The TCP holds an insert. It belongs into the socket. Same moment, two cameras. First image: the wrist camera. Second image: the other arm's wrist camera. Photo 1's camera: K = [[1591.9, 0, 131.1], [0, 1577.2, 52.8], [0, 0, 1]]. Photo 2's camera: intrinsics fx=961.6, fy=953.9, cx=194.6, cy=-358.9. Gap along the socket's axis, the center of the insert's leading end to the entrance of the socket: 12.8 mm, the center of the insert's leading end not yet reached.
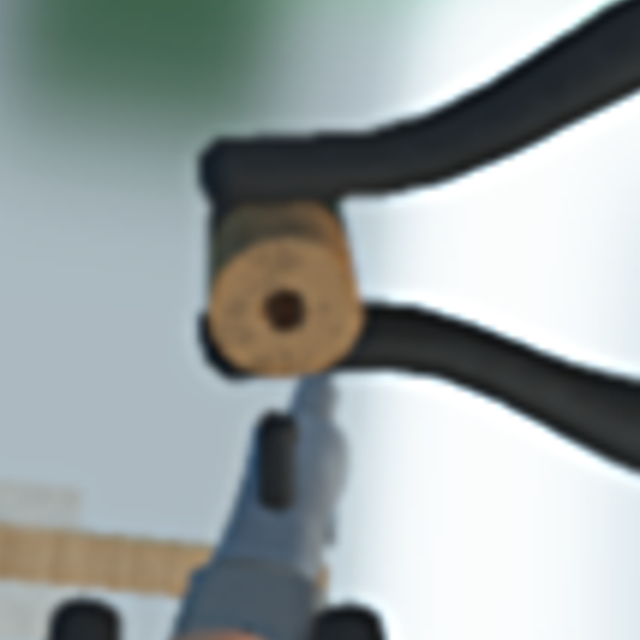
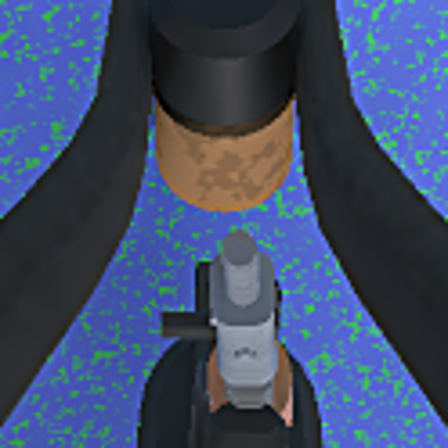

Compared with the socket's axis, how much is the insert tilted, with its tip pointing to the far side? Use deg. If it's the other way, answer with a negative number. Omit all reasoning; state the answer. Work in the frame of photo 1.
-1
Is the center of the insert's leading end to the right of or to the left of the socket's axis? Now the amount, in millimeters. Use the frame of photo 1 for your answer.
Right, 2.3 mm
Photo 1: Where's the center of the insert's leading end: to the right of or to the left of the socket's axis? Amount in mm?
Right, 2.3 mm
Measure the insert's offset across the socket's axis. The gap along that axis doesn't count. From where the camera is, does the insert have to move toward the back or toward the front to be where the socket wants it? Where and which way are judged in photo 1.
front
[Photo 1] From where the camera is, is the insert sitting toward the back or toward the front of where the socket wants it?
back
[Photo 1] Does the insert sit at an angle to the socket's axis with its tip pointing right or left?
Right
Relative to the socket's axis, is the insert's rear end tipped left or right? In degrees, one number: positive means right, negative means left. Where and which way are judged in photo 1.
-12
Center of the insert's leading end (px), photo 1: [317, 391]
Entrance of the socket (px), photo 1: [283, 311]
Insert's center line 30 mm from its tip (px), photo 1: [257, 605]
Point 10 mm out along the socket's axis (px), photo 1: [287, 359]
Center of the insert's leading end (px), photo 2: [239, 248]
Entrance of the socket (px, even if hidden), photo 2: [223, 150]
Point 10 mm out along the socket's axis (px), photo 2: [224, 210]
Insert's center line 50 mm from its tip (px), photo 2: [251, 401]
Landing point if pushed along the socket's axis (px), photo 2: [239, 171]
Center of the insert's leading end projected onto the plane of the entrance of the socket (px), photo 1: [309, 327]
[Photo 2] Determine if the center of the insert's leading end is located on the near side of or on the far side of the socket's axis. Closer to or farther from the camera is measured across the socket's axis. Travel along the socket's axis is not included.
Near side
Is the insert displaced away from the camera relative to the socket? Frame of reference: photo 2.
No
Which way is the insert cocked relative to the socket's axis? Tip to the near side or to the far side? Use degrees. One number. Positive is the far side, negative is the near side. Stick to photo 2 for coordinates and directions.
-11
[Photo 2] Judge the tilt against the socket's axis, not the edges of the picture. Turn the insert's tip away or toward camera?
away
